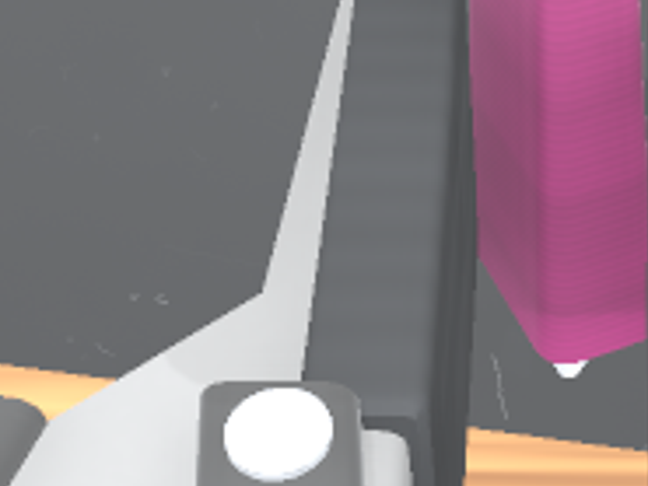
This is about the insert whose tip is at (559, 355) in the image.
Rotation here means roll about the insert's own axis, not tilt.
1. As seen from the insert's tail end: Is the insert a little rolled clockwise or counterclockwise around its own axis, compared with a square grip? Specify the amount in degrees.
25 degrees counterclockwise
